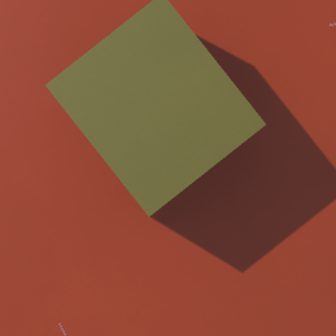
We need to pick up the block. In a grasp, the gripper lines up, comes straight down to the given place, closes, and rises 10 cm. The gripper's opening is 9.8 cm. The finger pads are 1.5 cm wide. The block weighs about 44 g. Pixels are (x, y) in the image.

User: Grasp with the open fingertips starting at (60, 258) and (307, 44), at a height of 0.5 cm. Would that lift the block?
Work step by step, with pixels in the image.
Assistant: Way in: clear.
The fingers overlap it by 2.1 cm from their tips.
Width at the pads: 4.1 cm
Once gripped, the pads press on it head-on.
Weight: about 44 g
Center of mass: (155, 110), 1.4 cm horizontally from the middle of where it's gripped
The pads can hold that.
Answer: Yes.
